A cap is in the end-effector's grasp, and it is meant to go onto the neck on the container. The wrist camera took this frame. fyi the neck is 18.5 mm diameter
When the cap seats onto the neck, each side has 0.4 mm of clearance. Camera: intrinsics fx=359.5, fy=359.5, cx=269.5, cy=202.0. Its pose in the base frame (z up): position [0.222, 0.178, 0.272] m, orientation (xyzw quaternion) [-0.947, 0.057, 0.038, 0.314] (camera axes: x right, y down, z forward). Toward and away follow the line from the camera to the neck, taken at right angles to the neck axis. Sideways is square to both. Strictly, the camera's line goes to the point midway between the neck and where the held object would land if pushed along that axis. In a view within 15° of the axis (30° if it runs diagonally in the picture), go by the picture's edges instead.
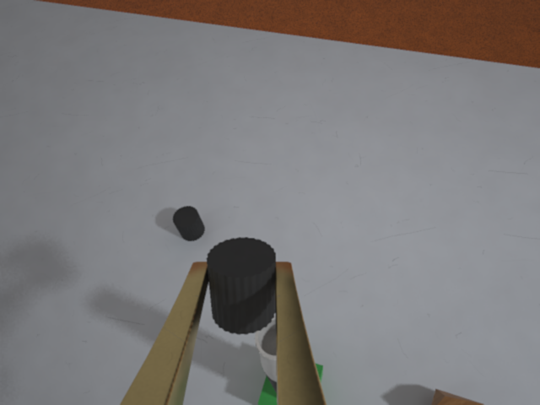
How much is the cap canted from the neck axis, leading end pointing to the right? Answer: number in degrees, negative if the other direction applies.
-15
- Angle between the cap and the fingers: 90 degrees
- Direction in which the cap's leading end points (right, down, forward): [0.00, 0.89, 0.45]
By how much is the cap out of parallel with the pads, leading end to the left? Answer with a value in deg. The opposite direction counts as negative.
0
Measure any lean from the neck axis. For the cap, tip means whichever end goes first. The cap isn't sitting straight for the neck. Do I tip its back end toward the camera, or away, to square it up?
Toward
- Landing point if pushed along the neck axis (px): (252, 328)
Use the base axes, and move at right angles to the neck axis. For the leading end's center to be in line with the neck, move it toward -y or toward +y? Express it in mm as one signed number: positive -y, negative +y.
+4.9
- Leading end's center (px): (243, 310)
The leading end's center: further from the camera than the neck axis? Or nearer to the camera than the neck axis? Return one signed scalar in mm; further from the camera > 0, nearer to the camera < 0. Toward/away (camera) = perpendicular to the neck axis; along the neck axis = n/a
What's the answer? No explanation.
+7.7
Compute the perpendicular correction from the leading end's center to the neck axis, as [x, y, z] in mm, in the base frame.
[9.9, -4.9, 0.0]
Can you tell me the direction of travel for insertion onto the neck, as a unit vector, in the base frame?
[0.00, 0.00, -1.00]
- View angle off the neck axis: 17 degrees
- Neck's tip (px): (275, 337)
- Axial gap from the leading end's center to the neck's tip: 22.5 mm
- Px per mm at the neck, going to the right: 2.4
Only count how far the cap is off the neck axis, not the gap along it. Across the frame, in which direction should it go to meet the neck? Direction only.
right
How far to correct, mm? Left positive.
-7.9 mm
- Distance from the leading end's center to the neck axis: 11.0 mm
